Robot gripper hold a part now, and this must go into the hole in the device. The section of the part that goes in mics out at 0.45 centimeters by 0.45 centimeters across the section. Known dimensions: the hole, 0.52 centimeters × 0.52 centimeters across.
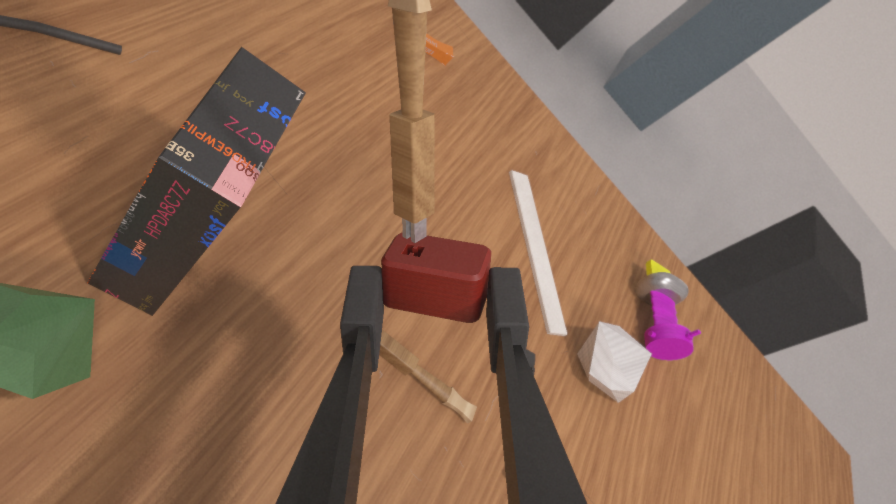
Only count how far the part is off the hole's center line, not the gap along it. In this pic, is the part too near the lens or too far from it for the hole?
Too near

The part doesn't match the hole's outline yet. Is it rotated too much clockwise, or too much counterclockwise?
It's rotated too much clockwise.

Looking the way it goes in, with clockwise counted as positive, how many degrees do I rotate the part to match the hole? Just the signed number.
-27

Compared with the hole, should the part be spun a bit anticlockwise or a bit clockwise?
anticlockwise
